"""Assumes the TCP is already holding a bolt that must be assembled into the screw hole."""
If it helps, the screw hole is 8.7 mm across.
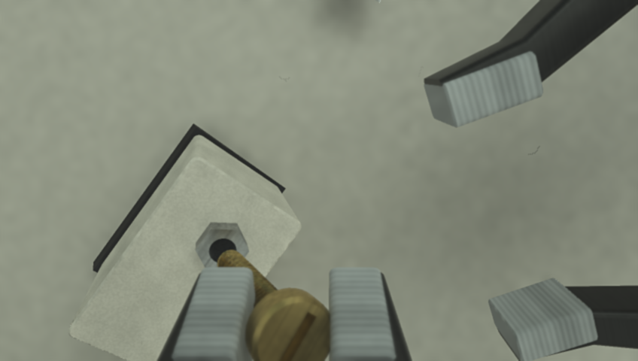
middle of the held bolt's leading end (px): (230, 262)
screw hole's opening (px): (222, 250)
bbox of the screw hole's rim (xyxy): [208, 238, 236, 263]
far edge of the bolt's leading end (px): (232, 275)
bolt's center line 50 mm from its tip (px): (286, 329)
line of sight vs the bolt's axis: 18.6°
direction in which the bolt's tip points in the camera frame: [-0.40, -0.06, 0.91]
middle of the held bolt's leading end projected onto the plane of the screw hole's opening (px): (228, 245)
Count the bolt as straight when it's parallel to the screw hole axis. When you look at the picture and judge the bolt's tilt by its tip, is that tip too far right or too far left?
The tip is too far left.
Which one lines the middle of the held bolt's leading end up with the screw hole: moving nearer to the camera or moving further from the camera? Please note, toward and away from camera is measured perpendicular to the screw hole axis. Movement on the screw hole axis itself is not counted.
further
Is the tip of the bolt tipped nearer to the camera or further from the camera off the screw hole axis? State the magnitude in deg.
further, 9.9°
